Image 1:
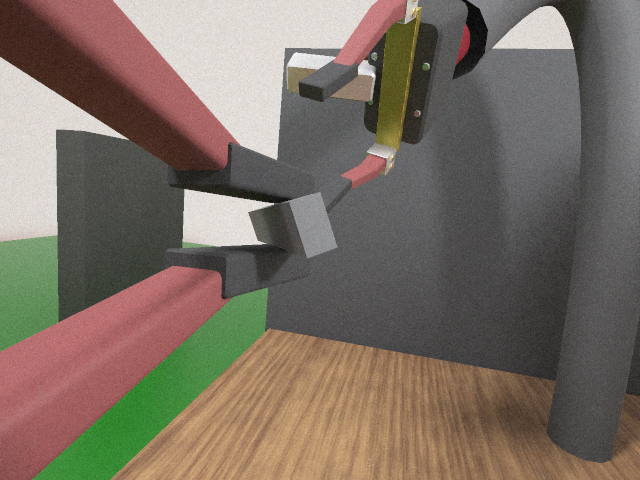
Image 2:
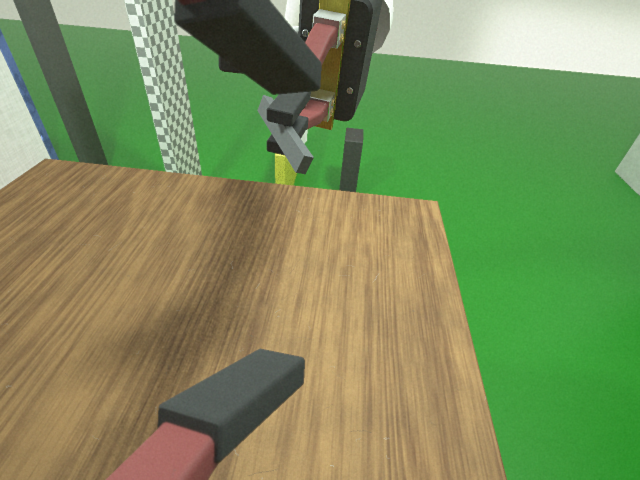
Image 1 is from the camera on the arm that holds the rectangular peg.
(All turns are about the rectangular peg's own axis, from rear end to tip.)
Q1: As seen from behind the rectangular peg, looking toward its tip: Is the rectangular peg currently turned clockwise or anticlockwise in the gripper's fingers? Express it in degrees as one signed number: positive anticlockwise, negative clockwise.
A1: +21
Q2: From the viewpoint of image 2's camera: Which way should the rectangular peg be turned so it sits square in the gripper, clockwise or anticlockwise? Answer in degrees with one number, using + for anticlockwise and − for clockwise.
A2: +21
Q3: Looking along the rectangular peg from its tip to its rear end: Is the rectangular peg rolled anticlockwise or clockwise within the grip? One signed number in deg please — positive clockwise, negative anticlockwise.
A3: +21
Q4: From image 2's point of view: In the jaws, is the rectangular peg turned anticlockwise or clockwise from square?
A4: Clockwise
